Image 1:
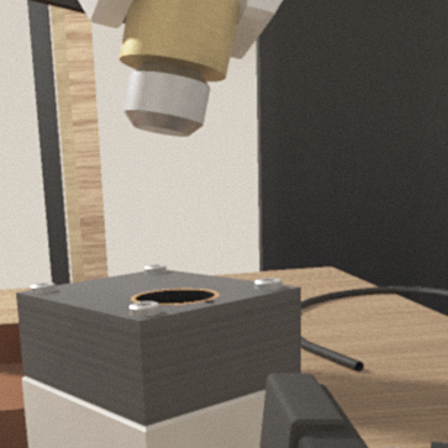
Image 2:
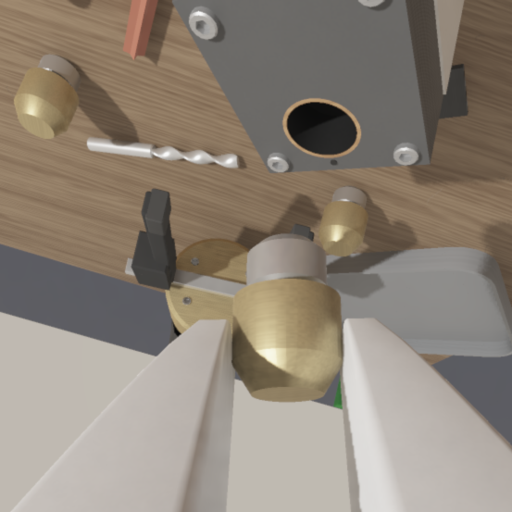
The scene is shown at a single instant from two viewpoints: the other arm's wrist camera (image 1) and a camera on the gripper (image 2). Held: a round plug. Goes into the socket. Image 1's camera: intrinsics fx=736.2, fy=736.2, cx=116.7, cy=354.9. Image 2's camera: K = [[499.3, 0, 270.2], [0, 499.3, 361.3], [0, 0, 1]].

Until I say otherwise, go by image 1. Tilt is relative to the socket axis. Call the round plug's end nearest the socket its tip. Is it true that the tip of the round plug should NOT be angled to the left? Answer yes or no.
yes

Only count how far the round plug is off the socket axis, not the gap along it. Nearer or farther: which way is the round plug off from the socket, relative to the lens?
Farther

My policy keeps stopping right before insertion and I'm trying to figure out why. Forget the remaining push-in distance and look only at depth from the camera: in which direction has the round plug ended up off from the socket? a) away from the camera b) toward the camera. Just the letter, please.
a

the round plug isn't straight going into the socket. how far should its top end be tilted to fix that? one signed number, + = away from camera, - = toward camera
-4°
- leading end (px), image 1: (161,131)
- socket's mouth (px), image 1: (174,296)
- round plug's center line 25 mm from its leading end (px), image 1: (181,18)
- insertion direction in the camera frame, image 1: [0.06, 0.97, 0.25]
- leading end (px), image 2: (286,247)
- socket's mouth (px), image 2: (321,130)
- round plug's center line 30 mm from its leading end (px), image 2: (287,368)
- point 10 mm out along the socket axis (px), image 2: (313,161)
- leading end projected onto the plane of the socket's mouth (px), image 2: (321,118)
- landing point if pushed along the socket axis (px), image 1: (168,293)

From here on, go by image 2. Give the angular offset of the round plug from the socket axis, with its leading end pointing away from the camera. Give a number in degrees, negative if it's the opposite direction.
2

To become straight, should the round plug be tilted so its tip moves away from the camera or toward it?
It should be tilted so its tip moves toward the camera.

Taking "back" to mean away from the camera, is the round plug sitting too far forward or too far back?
too far forward
